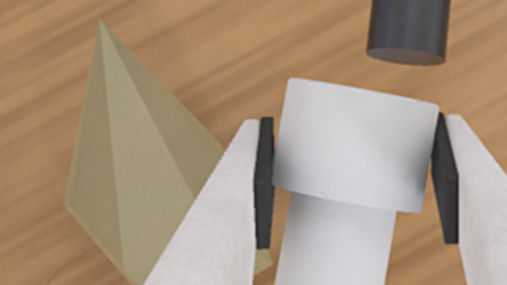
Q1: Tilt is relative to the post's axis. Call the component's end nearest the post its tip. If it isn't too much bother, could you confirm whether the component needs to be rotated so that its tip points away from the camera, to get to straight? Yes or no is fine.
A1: Yes
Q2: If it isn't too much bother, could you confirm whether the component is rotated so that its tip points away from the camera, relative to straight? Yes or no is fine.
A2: No
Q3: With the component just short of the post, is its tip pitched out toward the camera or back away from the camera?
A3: Out toward the camera
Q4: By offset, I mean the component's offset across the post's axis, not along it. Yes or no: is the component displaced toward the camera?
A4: No
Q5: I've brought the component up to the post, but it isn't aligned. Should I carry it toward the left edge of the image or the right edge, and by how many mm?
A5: The right edge, 5.7 mm
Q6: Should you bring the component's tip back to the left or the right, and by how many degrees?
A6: The left, 3.8°
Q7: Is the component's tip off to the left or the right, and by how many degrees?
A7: The right, 3.8°
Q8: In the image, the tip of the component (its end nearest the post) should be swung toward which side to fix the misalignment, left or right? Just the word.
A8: left
